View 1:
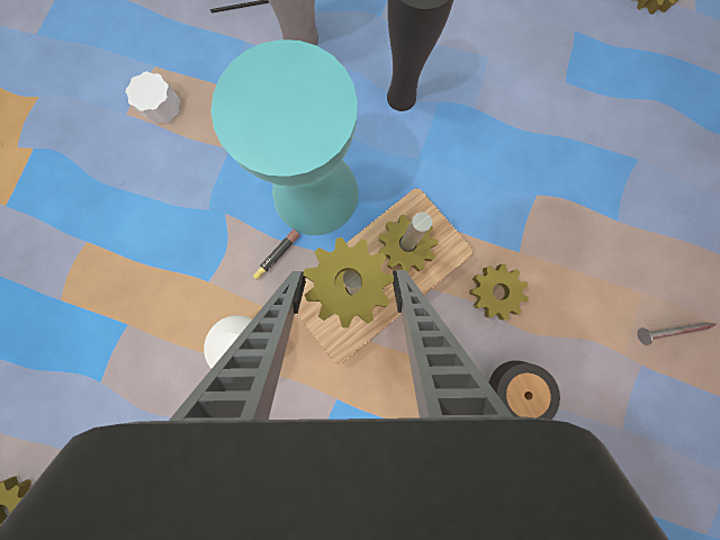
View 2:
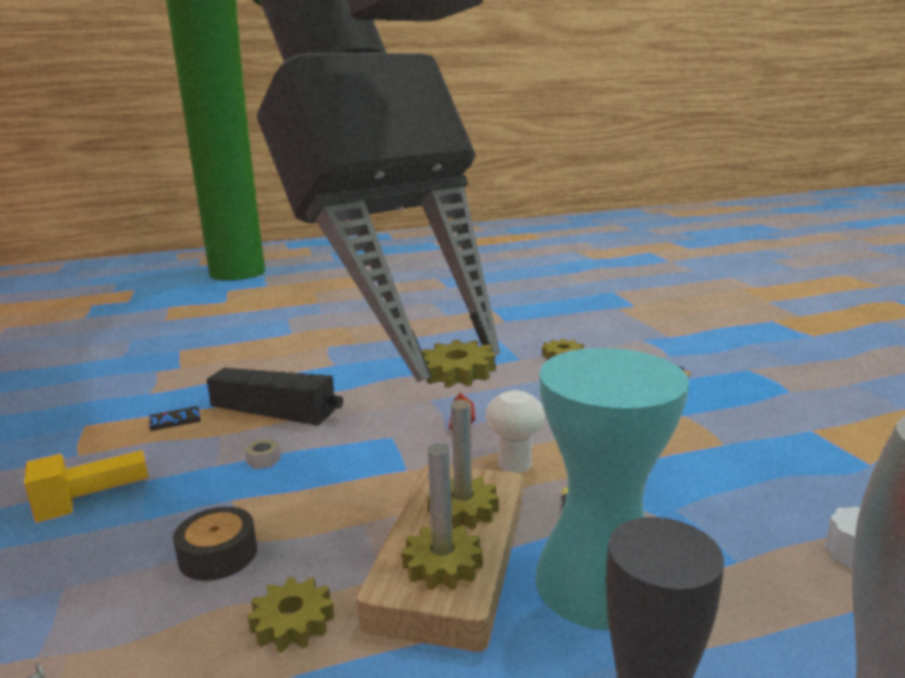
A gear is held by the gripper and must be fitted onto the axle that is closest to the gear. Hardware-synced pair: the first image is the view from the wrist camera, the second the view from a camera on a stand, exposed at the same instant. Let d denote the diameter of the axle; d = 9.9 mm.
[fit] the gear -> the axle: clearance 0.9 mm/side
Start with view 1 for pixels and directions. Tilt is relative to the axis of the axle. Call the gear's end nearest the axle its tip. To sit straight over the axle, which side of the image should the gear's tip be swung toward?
Right
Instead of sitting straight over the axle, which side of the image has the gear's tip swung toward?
Left
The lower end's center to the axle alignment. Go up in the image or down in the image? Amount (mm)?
4.2 mm up
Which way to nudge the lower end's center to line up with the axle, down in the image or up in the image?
up
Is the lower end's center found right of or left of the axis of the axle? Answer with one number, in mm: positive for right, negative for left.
-1.7
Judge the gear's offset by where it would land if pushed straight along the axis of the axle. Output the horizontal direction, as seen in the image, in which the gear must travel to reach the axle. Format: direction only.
right
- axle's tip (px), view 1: x=352, y=278
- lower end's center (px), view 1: x=348, y=283
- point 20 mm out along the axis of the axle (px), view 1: x=352, y=273
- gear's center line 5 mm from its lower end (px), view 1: x=348, y=282
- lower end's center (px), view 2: x=457, y=370
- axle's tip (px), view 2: x=460, y=404
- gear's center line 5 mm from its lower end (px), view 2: x=457, y=361
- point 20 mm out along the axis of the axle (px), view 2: x=459, y=367
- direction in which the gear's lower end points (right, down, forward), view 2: [0.07, 0.92, 0.39]
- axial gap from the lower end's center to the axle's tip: 16.6 mm
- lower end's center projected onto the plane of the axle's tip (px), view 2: x=458, y=400
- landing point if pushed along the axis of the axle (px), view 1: x=349, y=286
